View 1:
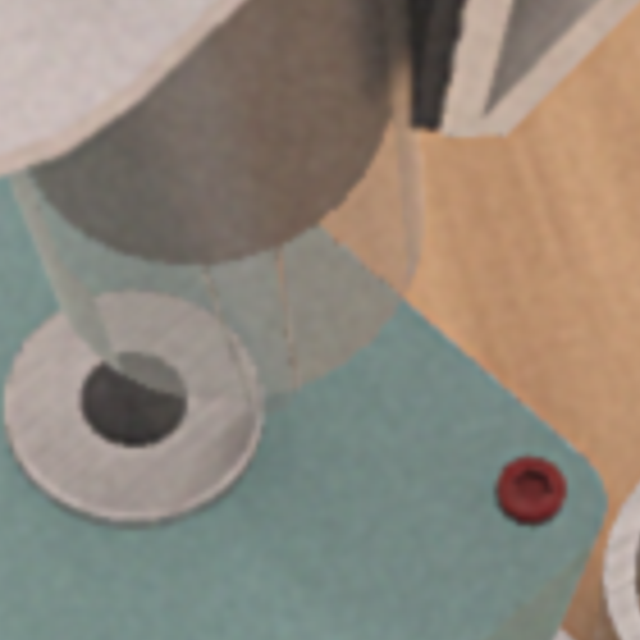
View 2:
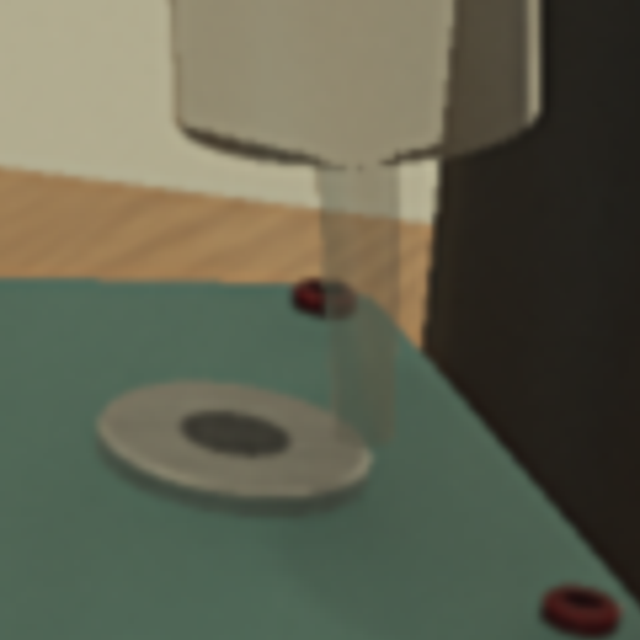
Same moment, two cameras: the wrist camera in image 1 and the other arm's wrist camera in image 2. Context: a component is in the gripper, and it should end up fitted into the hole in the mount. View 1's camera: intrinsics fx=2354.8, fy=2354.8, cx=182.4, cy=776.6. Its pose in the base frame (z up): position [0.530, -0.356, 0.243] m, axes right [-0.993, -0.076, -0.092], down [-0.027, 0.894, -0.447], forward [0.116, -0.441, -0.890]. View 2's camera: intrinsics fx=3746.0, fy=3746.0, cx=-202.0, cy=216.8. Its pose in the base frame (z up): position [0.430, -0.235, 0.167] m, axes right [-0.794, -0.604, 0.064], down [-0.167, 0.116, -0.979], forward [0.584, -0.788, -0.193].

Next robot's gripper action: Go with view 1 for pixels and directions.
Tilt the component's back end 9° right and 5° to the far side, pivoting on its leading end. Move the component 9.7 mm left. Then guide it straight in.
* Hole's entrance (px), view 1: (133, 399)
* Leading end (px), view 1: (270, 385)
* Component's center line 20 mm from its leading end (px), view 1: (238, 247)
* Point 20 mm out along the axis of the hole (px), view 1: (134, 245)
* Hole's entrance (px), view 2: (234, 433)
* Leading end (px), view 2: (364, 435)
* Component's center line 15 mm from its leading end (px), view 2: (358, 224)
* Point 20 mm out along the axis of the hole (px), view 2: (274, 160)
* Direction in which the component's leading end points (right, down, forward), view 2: [0.08, 0.94, 0.32]
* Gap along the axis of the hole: 3.1 mm
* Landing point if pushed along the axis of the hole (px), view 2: (357, 478)
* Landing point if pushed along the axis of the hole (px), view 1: (268, 407)
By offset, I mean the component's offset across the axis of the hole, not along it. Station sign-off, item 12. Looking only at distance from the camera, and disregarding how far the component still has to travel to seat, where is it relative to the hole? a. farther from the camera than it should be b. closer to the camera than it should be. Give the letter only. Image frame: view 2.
b
